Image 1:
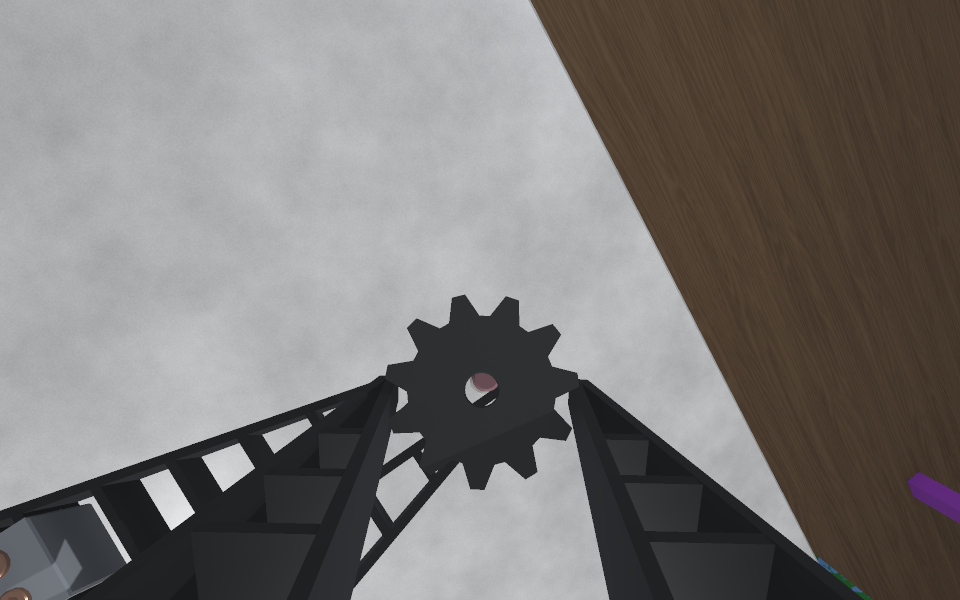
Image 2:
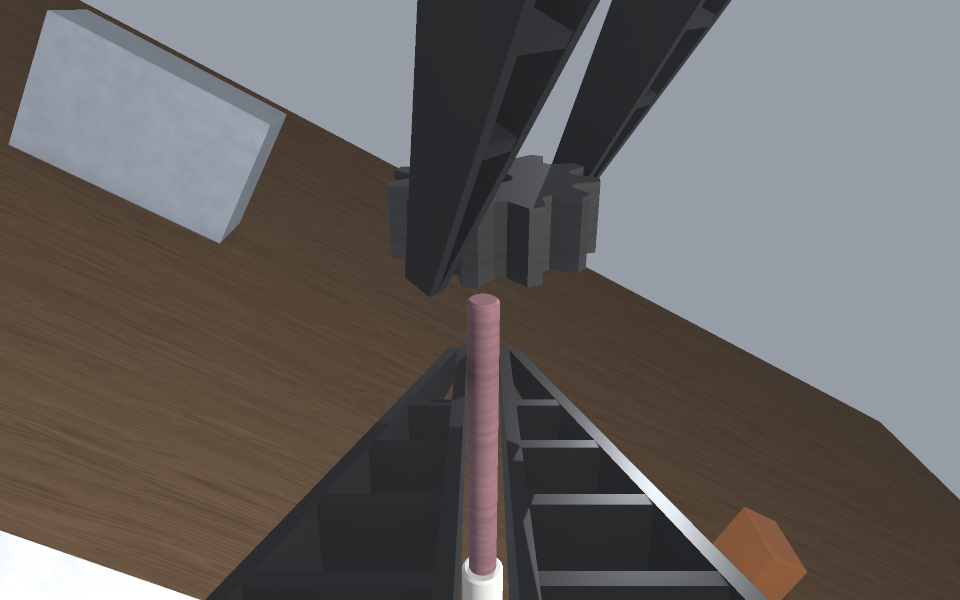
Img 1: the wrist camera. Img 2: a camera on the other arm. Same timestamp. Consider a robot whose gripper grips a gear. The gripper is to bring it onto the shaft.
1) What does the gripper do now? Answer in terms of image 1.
Shift the gear 0.9 mm right and 2.5 mm up in the image. Then slide it straight on.
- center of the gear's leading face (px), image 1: [481, 389]
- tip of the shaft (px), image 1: [486, 377]
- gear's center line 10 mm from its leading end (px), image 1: [481, 389]
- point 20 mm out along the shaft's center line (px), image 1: [487, 375]
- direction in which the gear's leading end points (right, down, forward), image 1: [0.00, 0.13, 0.99]
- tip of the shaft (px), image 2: [483, 299]
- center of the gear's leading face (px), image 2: [492, 247]
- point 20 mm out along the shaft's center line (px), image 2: [483, 185]
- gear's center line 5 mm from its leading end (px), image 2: [492, 218]
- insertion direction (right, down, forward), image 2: [0.00, 0.90, 0.43]
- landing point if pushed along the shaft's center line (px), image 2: [492, 304]
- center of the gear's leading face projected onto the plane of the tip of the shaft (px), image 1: [481, 389]
